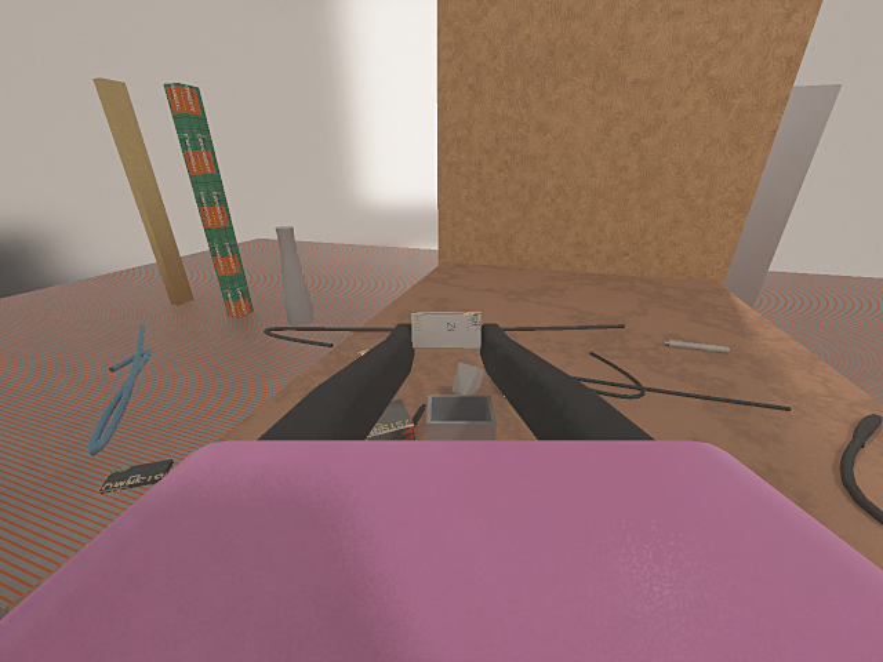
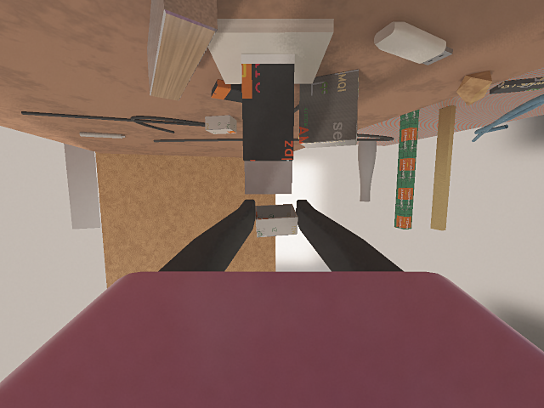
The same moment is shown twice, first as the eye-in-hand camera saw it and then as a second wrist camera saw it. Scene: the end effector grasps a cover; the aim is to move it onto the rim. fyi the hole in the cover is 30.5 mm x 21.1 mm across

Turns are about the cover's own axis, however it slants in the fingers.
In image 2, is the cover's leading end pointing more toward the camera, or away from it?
Toward
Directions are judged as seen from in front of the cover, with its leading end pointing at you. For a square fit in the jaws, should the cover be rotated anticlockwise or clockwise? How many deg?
6 degrees clockwise
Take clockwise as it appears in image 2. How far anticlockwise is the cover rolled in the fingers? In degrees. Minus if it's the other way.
6
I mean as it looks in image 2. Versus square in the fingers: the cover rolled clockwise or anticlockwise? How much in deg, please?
6 degrees anticlockwise
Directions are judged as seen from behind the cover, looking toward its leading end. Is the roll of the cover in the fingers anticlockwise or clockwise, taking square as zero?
Clockwise
